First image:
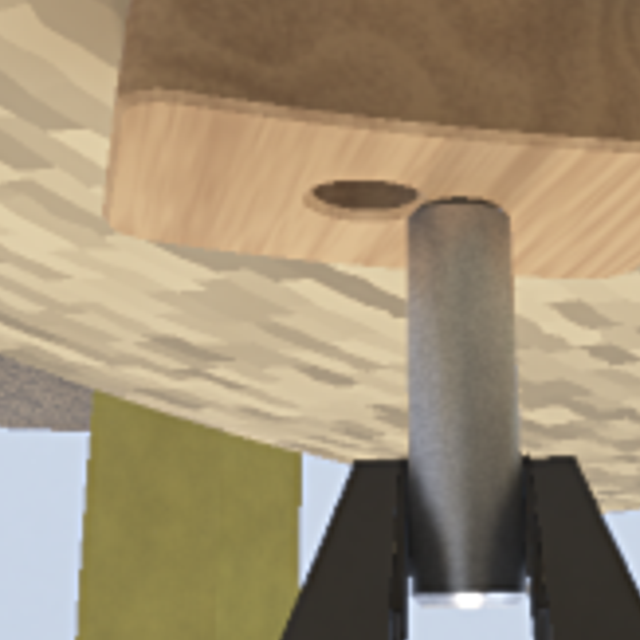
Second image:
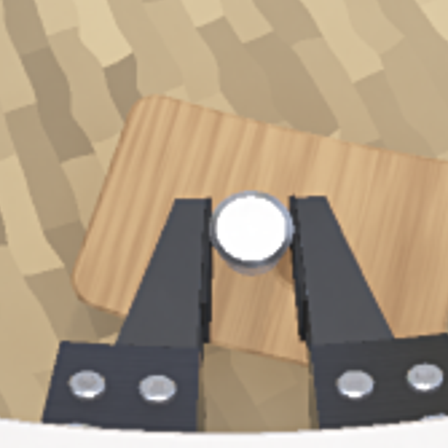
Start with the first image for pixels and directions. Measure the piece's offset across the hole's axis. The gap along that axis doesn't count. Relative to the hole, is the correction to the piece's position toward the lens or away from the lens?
Toward the lens
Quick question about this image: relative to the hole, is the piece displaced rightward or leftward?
It's displaced rightward.
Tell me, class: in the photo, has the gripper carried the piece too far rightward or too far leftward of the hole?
It has carried it too far rightward.
